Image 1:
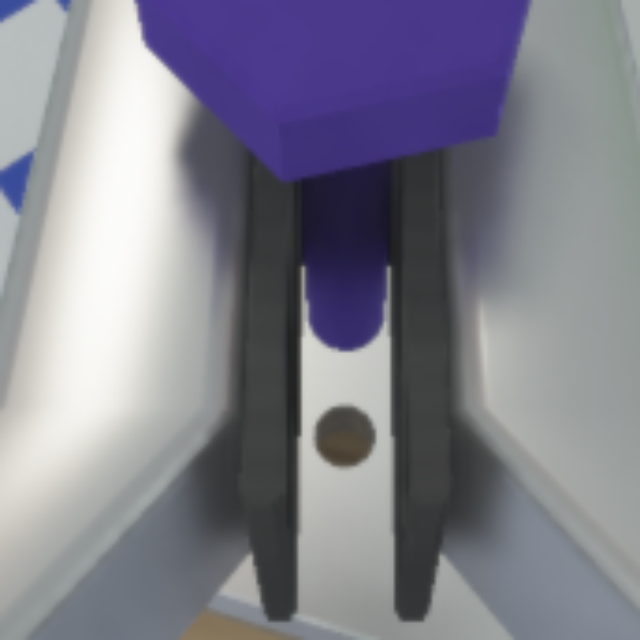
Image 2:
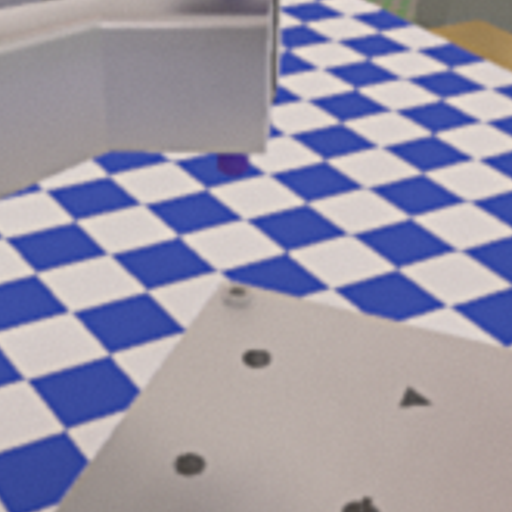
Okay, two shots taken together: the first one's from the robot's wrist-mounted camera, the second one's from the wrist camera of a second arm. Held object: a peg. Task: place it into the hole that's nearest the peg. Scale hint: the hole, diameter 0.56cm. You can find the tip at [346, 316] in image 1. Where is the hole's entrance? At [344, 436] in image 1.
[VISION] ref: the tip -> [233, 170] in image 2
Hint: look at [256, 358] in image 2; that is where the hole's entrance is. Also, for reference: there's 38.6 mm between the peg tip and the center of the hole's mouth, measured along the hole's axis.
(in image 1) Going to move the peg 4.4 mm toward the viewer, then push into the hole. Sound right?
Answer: Not yet. That move goes the wrong way. Shift the peg 4.4 mm away from the viewer. Then guide it straight in.
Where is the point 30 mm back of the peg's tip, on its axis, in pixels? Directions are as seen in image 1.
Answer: [346, 90]
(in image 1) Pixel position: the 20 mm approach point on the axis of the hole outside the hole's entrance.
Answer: [344, 354]
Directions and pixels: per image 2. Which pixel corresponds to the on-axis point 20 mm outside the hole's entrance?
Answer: [258, 266]
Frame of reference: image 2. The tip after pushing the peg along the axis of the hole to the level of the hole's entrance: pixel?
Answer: [232, 357]
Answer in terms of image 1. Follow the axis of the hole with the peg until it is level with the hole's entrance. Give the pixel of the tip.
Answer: [345, 487]
